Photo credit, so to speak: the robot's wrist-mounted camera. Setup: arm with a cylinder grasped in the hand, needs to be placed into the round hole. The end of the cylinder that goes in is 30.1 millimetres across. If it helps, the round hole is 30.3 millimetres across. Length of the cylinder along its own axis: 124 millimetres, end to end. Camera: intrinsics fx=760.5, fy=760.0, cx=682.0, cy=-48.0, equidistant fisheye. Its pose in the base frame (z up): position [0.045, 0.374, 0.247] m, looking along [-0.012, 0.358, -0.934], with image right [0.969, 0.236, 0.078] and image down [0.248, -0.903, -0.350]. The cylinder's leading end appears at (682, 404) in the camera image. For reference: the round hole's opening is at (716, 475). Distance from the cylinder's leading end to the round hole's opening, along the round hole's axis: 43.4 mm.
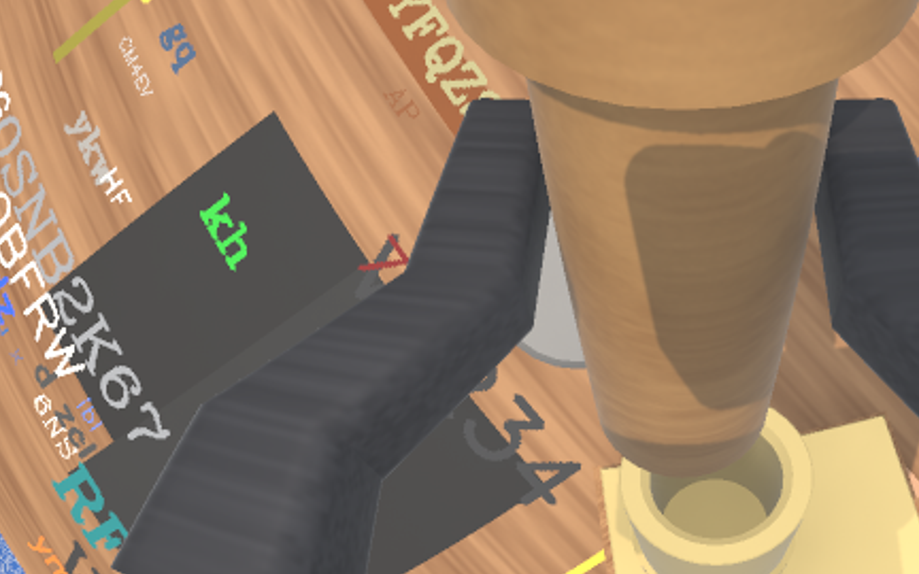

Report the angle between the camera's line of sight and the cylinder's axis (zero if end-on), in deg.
23°

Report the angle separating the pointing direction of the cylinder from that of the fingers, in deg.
90°

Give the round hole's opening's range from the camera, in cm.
18.4 cm

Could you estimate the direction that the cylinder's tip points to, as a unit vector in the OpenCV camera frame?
[0.00, 0.83, 0.55]

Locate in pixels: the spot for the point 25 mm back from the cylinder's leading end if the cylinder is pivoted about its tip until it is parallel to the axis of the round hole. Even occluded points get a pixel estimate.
(678, 345)

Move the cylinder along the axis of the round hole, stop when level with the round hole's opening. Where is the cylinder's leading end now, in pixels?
(687, 471)

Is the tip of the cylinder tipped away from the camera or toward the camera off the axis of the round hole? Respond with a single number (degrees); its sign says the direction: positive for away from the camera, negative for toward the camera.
-1

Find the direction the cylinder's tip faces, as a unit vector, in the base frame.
[0.20, -0.56, -0.81]

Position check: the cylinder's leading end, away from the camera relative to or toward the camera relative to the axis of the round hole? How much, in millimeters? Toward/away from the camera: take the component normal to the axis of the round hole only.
Away, 1.3 mm

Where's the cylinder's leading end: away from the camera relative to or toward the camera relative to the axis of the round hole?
Away

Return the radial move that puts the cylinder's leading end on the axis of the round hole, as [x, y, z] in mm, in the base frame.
[6.4, 0.6, 1.4]

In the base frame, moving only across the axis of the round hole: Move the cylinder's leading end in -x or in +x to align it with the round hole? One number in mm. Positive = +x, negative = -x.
6.4

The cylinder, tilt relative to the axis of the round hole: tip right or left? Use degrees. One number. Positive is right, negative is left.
-1

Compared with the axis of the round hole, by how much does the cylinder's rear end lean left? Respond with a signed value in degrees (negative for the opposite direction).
-1
